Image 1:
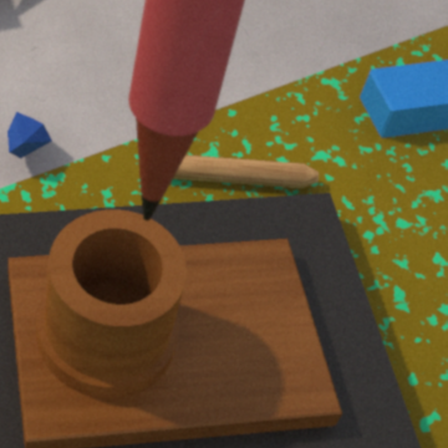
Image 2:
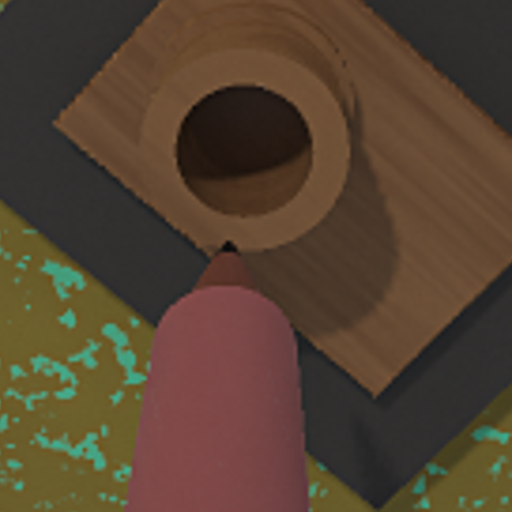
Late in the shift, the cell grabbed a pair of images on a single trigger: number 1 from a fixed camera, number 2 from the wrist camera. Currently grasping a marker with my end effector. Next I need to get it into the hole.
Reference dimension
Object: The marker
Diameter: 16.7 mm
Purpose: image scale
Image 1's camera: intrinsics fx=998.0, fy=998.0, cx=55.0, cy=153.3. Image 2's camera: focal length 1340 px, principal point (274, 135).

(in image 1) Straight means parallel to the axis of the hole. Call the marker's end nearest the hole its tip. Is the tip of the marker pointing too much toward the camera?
Yes
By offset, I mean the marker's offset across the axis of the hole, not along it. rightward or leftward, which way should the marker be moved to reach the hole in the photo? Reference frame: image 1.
leftward
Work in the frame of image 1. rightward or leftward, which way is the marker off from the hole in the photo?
rightward
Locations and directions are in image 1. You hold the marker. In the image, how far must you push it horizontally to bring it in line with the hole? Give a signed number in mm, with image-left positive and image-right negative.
+4.7 mm
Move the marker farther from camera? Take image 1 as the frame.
Yes
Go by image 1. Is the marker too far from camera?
No
